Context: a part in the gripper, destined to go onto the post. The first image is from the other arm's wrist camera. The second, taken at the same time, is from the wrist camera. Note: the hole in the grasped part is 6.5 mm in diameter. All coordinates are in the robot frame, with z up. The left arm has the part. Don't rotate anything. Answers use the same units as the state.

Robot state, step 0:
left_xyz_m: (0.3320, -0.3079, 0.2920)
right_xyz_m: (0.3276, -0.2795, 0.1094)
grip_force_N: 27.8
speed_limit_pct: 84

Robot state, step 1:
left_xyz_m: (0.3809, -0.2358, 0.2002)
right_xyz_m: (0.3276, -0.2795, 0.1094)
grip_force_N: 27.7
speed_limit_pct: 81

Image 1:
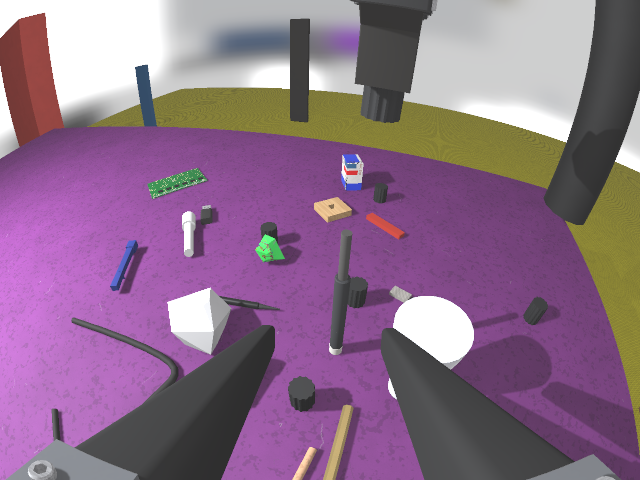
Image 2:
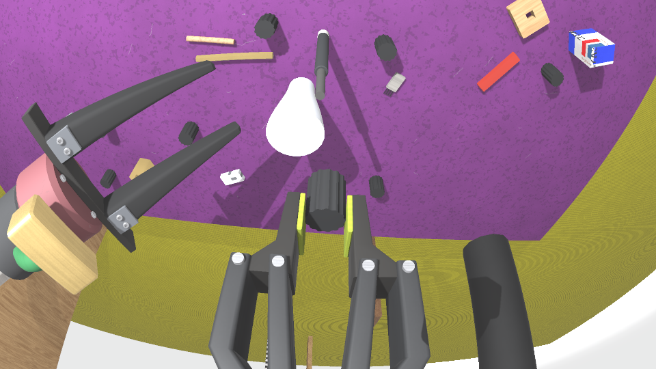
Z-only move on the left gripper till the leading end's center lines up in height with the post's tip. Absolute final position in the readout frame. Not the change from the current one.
(0.3809, -0.2358, 0.1352)
